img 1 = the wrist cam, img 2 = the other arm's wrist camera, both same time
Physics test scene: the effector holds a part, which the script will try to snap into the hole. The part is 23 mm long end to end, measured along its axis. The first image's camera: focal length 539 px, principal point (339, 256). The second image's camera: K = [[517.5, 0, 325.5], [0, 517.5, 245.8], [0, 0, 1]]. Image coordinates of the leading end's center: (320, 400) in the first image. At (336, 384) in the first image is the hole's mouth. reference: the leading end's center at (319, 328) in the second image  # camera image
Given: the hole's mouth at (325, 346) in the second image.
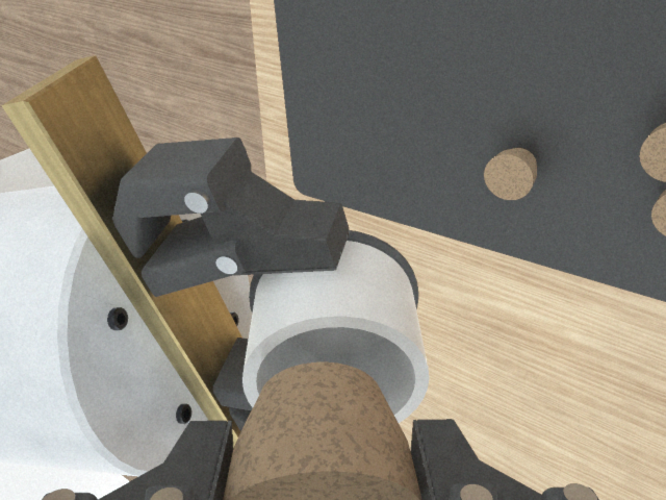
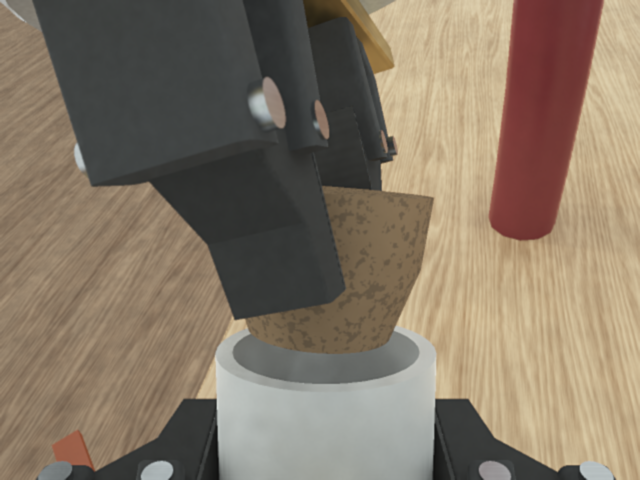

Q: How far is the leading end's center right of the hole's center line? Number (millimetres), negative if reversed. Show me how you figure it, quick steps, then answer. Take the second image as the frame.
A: Leading end at (319, 328), hole at (325, 346)
Gap along the axis ≈ 4.1 mm
Pushed straight in, it lands at (319, 352)
Its miss has a component of 6.7 px left
Scale that way ≈ 5.84 px/mm
Offset = 6.7 / 5.84 = 1.1 mm
Answer: -1.1

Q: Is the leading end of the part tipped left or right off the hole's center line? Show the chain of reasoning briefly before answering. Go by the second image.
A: Leading end at (319, 328)
20 mm back along its center line: (328, 209)
If it were straight, that would be at (318, 209)
The difference has a component of 9.0 px right
At about 6.18 px/mm, that's 9.0 / 6.18 = 1.5 mm
Its tail end leans asin(1.5 / 20) = 4° that way, so its leading end points left
Answer: left

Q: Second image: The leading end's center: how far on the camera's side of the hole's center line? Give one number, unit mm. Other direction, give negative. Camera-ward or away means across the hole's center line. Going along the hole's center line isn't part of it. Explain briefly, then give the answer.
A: The second image: leading end at (319, 328), hole at (325, 346)
The first image: leading end at (320, 400), hole at (336, 384)
Let g be the gap along the axis, d the offset away from the second image's camera, and s the offset to the right in the second image
s ≈ -1.1 mm
In the second image it looks 3.0 mm out along the axis: 0.94 g + 0.33 d = 3.0
In the first image it looks -3.0 mm across the axis (right is positive): 0.97 d + 0.25 s = -3.0
Solving: g = 4.2 mm, d = -2.8 mm
Answer: 2.8
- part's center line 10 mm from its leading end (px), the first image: (321, 447)
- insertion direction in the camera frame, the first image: [-0.02, -0.60, 0.80]
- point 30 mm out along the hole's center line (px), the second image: (325, 172)
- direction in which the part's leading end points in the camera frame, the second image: [-0.07, 0.99, 0.14]
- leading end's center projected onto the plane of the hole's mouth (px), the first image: (320, 383)
